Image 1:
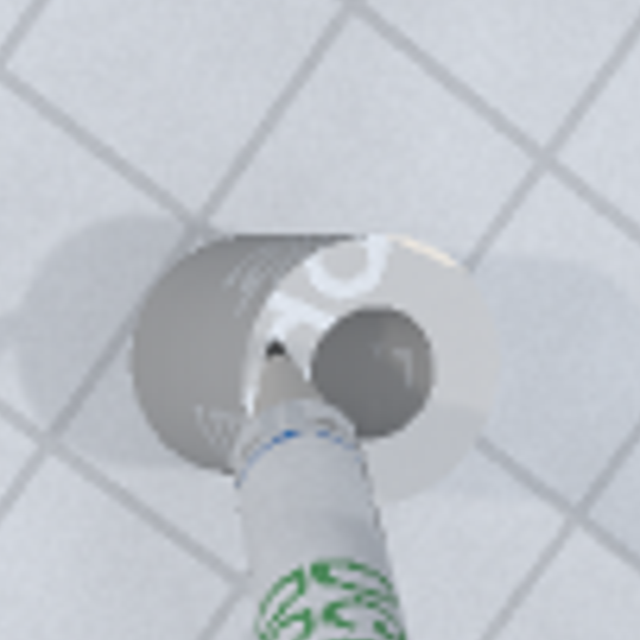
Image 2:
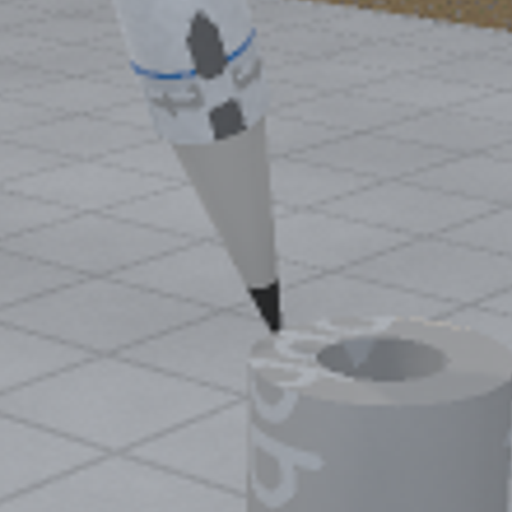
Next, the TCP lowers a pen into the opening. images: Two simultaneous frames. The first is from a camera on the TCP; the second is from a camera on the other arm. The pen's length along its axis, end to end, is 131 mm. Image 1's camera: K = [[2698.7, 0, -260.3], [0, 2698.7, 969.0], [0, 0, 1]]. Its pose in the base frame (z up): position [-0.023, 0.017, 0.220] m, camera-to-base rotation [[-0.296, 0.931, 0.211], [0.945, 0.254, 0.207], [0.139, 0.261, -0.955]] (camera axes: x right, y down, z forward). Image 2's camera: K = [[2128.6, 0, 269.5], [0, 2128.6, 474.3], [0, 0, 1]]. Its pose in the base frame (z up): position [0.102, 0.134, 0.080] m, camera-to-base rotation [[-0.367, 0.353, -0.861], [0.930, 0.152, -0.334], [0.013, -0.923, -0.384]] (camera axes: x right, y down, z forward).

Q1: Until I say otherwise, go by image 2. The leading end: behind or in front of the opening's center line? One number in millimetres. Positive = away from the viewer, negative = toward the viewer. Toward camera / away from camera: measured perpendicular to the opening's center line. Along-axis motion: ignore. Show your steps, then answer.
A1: Image 2: leading end at (276, 330), opening at (382, 358)
Image 1: leading end at (273, 343), opening at (372, 373)
Let g be the gap along the axis, d the offset away from image 2's camera, and s the offset to the right in image 2
s ≈ -7.7 mm
In image 2 it looks 1.8 mm out along the axis: 0.94 g + 0.33 d + 0.01 s = 1.8
In image 1 it looks -1.1 mm across the axis (down is positive): -0.99 d - 0.17 s = -1.1
Solving: g = 1.1 mm, d = 2.4 mm
So: 2.4

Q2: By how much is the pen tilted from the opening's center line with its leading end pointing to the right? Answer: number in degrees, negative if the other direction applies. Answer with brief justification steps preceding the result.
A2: Leading end at (276, 330)
20 mm back along its center line: (208, 99)
If it were straight, that would be at (280, 55)
The difference has a component of 66.6 px to the left
At about 14.75 px/mm, that's 66.6 / 14.75 = 4.5 mm
Its tail end leans asin(4.5 / 20) = 13° that way, so its leading end points to the right
So: 13

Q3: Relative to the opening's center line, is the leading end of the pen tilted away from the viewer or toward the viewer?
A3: Away
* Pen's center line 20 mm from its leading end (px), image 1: (297, 463)
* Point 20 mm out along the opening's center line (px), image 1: (483, 388)
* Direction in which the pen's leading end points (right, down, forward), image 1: [0.08, -0.58, 0.81]
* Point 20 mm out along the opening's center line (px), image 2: (392, 81)
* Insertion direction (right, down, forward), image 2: [-0.01, 0.92, 0.38]
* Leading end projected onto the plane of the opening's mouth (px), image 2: (275, 344)
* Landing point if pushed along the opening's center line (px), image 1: (268, 343)
